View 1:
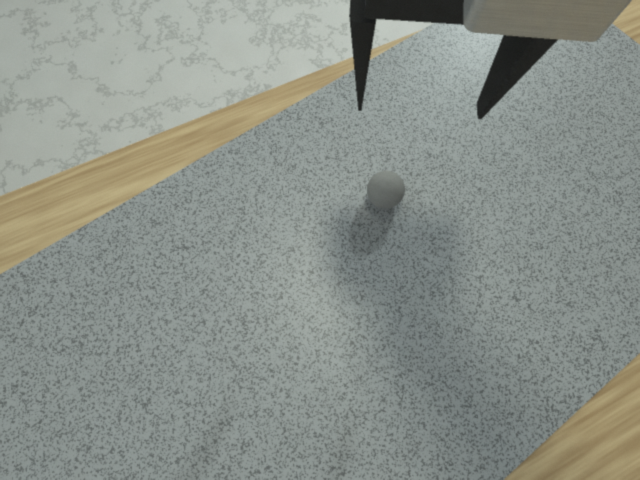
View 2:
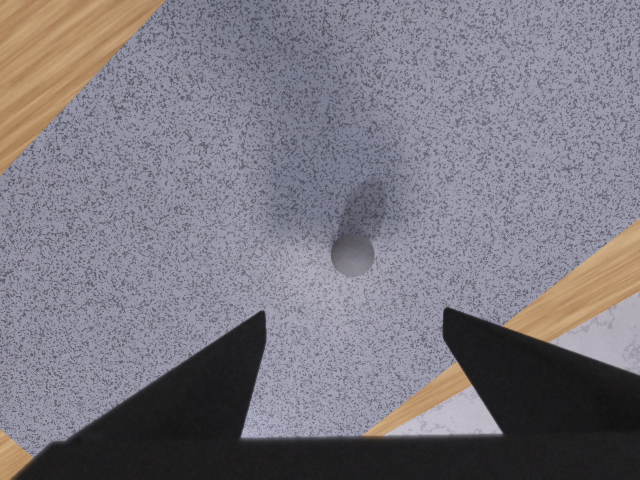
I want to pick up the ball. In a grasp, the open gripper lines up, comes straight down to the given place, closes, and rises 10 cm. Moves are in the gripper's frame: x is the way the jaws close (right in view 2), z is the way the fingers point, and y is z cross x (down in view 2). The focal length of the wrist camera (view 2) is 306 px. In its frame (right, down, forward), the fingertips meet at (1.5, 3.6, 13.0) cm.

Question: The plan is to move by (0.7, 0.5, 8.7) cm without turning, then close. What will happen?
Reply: It slips out as the fingers close.

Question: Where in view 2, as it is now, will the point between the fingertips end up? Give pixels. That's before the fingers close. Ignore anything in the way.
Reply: (349, 278)

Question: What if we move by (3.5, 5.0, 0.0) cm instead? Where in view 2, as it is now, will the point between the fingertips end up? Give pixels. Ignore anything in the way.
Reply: (433, 429)

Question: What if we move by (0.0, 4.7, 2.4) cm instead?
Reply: (349, 389)

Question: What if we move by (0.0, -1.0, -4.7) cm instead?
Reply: (373, 363)

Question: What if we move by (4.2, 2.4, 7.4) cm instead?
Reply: (404, 311)

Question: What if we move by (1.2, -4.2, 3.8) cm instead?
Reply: (369, 218)

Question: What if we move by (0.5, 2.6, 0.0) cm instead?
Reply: (365, 381)

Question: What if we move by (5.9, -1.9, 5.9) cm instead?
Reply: (439, 252)

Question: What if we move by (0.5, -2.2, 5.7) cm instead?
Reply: (351, 248)
